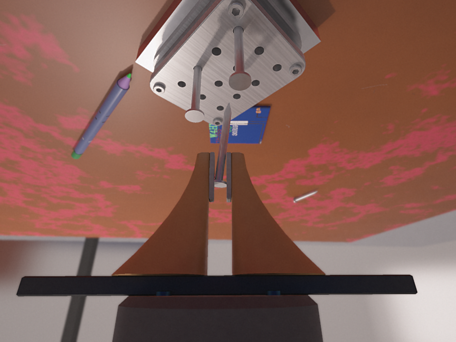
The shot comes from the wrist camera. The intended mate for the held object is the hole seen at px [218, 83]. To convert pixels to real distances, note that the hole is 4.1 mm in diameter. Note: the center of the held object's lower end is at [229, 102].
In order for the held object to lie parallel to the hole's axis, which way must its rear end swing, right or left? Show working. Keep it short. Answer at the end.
Leading end at [229, 102]
30 mm back along its center line: [221, 160]
If it were straight, that would be at [229, 158]
The difference has a component of 8.3 px left
At about 2.32 px/mm, that's 8.3 / 2.32 = 3.6 mm
Its rear end leans asin(3.6 / 30) = 7° that way, so its leading end points right
So: Right
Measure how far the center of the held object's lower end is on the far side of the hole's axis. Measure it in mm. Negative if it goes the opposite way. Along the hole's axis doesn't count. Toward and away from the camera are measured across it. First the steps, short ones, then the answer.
Leading end at [229, 102], hole at [218, 83]
Gap along the axis ≈ 10.7 mm
Pushed straight in, it lands at [229, 86]
Its miss has a component of 2.4 px farther from the camera
Scale that way ≈ 1.52 px/mm
Offset = 2.4 / 1.52 = 1.6 mm
So: 1.6
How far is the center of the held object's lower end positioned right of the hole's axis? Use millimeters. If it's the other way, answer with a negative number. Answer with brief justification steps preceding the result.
Leading end at [229, 102], hole at [218, 83]
Gap along the axis ≈ 10.7 mm
Pushed straight in, it lands at [229, 86]
Its miss has a component of 10.4 px right
Scale that way ≈ 2.03 px/mm
Offset = 10.4 / 2.03 = 5.1 mm
So: 5.1
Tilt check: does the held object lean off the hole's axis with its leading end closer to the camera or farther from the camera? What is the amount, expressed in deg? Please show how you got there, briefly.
If it were straight, the held object would be seen about 49° from end-on
It's seen about 55° from end-on
Its rear end leans 55 - 49 = 6° farther from the camera, so its leading end points closer to the camera
So: 6° closer
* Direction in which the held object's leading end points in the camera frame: [0.12, -0.93, 0.34]
